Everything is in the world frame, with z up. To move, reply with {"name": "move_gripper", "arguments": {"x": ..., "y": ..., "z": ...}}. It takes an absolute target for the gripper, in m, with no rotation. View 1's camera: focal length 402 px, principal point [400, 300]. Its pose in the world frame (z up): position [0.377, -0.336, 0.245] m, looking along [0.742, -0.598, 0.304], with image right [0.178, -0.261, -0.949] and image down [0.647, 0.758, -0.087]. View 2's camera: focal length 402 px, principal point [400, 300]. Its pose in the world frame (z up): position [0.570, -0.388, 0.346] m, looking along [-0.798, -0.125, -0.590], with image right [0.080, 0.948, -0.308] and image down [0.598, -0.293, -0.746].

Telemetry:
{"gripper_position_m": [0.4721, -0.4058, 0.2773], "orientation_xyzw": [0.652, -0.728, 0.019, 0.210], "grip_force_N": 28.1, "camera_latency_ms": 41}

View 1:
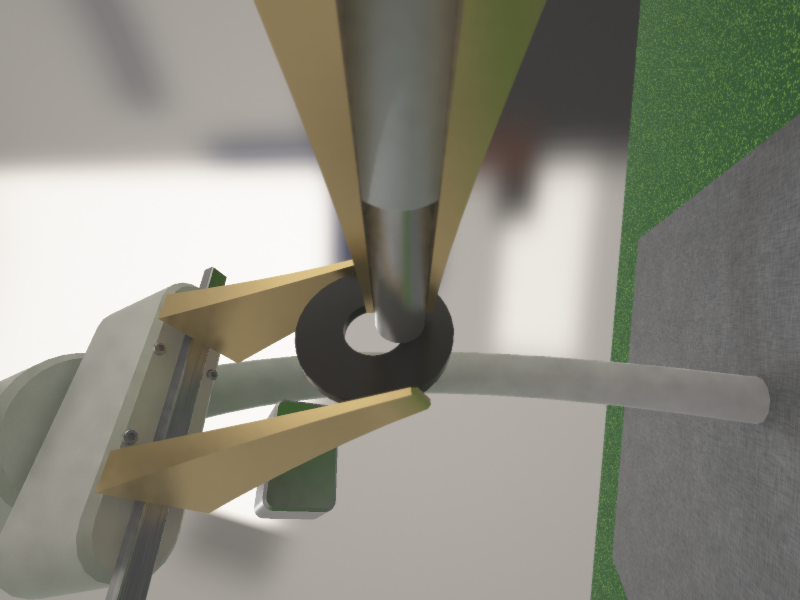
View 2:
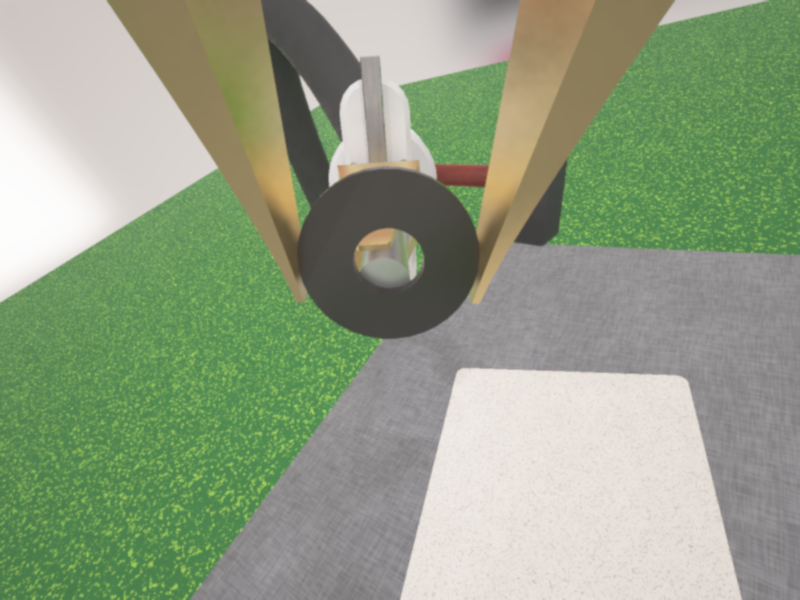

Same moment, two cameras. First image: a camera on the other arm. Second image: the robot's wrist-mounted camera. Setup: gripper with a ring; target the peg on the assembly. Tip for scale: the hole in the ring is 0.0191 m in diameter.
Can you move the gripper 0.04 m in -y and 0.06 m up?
{"name": "move_gripper", "arguments": {"x": 0.4721, "y": -0.4458, "z": 0.3373}}

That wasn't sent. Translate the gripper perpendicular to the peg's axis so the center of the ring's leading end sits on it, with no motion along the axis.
{"name": "move_gripper", "arguments": {"x": 0.4734, "y": -0.4098, "z": 0.2703}}
